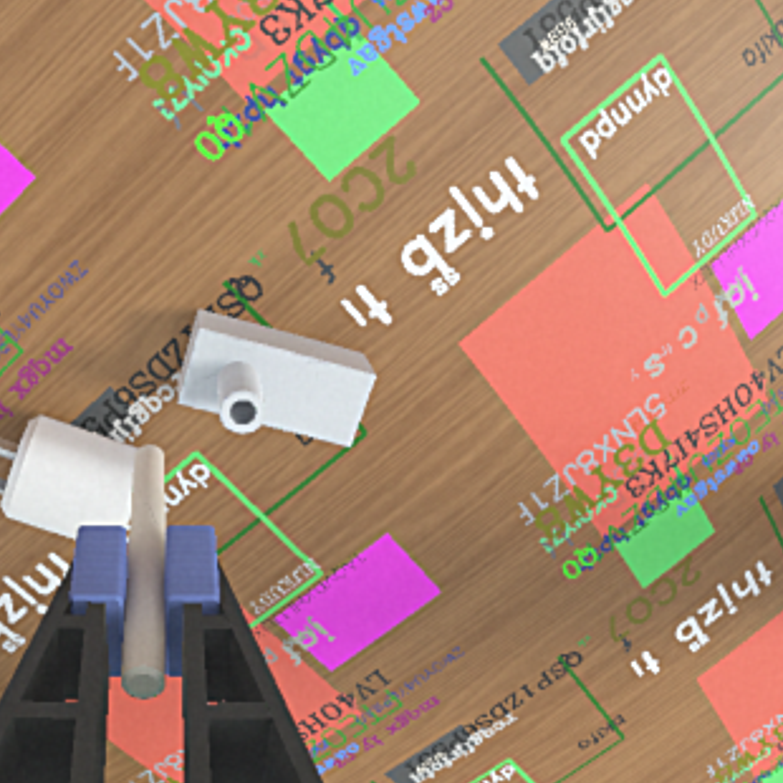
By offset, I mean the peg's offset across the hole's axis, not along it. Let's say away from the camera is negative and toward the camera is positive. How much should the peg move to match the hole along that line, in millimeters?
-17.5 mm
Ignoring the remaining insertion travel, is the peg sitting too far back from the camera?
No.
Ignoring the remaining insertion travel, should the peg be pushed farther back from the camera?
Yes.
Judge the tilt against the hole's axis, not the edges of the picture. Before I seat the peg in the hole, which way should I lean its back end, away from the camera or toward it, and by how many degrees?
Toward the camera, by 2 degrees.
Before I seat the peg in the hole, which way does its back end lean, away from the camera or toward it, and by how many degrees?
Away from the camera, by 2 degrees.
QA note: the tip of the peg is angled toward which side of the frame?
Left
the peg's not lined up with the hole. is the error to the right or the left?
to the left
